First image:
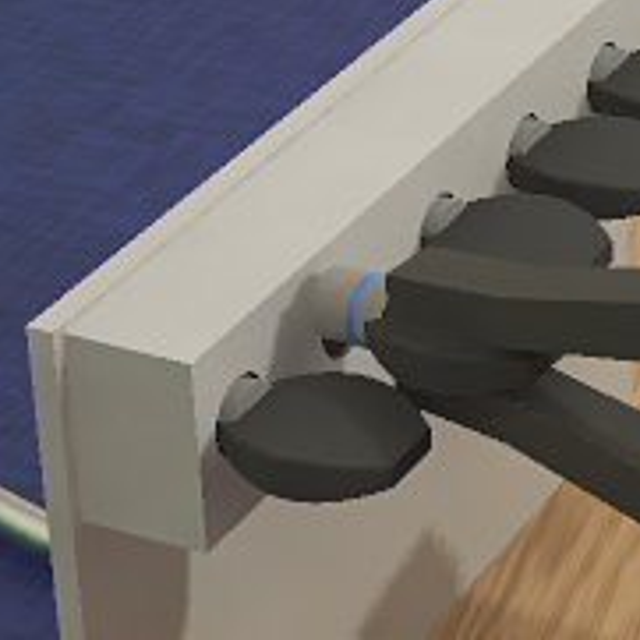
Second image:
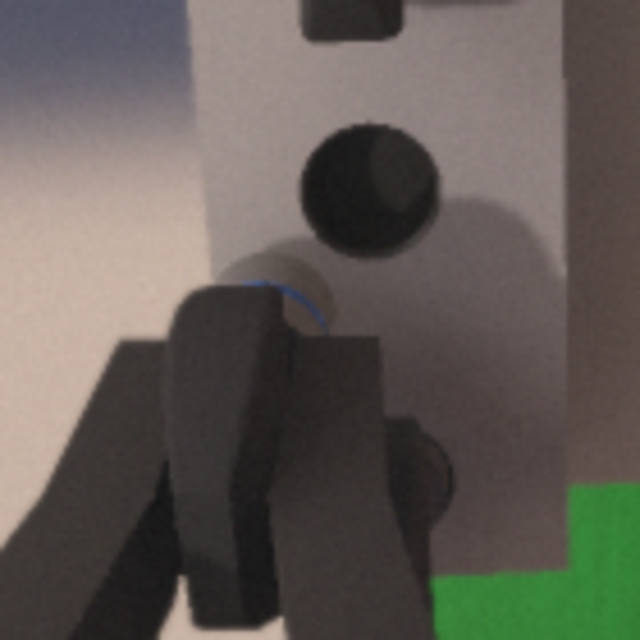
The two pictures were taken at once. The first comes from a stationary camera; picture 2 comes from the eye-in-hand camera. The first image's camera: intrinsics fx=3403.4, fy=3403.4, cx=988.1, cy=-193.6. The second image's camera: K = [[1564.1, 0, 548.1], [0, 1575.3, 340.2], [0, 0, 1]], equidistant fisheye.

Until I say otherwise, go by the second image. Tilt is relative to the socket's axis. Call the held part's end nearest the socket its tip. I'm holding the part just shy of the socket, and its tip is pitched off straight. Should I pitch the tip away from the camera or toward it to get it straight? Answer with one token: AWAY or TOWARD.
AWAY

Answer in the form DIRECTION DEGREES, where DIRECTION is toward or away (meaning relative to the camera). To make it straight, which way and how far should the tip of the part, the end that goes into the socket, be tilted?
away 5

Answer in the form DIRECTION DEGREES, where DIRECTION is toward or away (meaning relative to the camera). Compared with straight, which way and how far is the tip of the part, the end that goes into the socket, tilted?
toward 5

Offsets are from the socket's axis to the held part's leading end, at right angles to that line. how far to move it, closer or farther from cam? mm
closer, 12.7 mm

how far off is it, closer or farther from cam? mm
farther, 12.7 mm

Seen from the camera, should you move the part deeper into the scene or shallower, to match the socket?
Shallower

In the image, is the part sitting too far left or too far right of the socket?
Left

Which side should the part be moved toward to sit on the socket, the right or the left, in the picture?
right

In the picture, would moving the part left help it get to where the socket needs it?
No
